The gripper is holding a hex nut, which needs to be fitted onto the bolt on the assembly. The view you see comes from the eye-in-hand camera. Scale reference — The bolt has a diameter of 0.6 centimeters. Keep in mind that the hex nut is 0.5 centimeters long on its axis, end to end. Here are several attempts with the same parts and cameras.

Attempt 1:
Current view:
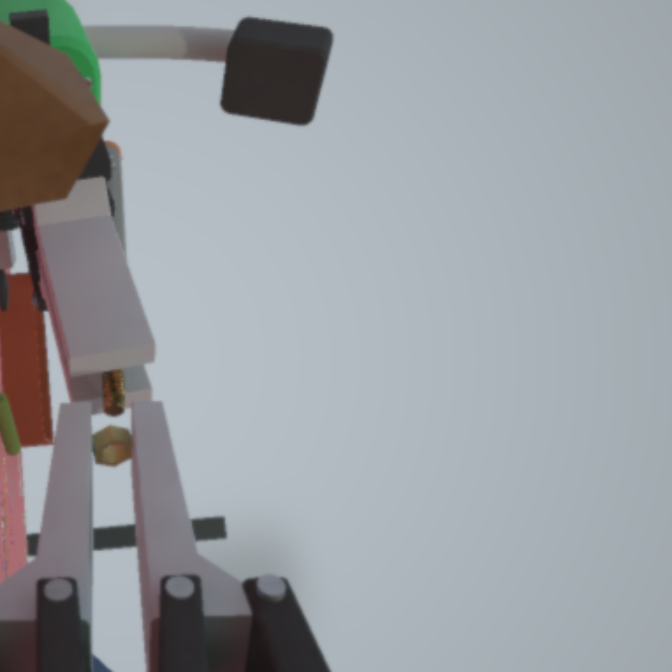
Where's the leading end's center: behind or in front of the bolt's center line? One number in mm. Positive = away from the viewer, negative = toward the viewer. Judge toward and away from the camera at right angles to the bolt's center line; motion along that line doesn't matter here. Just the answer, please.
0.1
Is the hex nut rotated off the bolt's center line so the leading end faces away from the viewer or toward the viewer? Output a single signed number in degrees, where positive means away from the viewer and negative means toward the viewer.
6

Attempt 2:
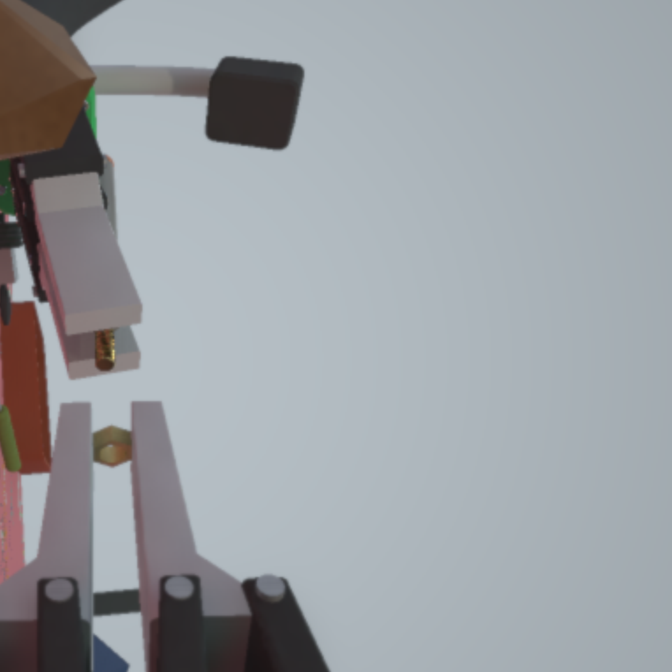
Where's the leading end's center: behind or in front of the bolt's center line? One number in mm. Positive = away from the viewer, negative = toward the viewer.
-3.8
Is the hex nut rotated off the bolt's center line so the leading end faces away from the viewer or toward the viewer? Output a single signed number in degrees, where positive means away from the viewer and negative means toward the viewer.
0

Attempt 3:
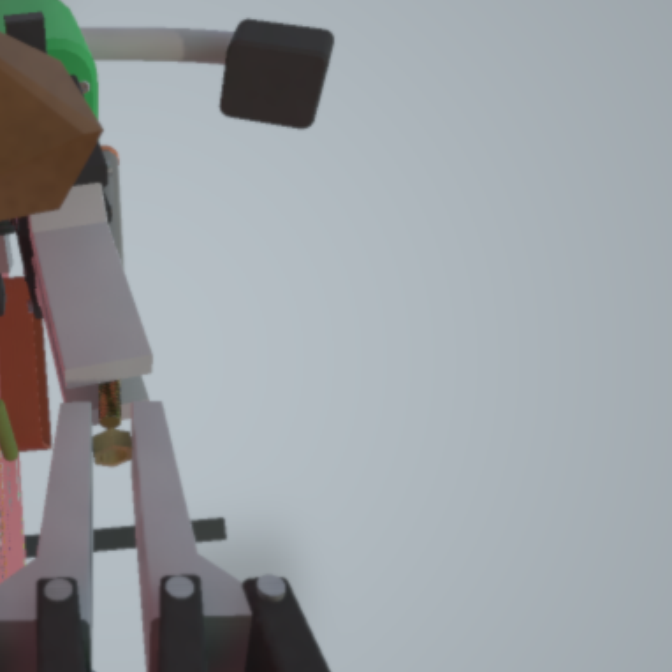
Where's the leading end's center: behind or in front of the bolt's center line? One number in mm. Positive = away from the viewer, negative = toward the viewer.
1.5
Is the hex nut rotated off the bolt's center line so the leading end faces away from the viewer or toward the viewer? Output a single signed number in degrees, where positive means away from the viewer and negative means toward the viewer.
-2

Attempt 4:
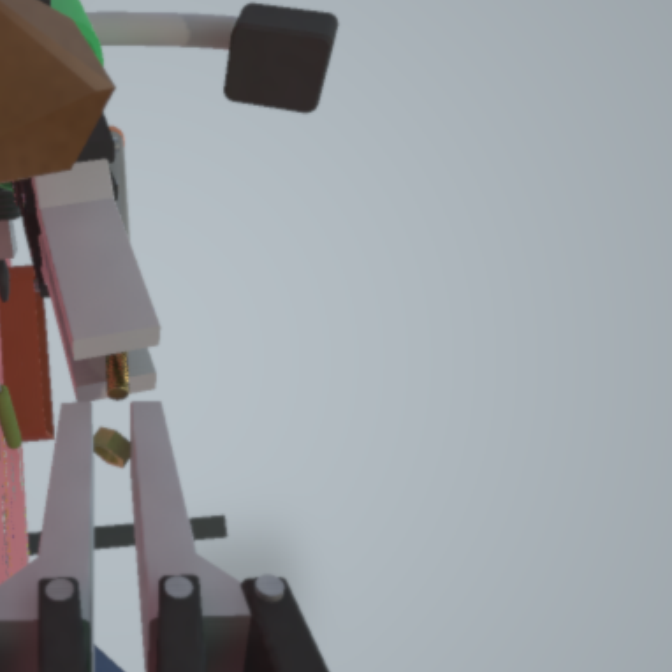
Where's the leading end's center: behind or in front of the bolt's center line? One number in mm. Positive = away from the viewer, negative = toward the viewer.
5.5
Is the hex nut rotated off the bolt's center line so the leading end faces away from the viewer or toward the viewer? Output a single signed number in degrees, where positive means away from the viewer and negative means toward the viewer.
-9
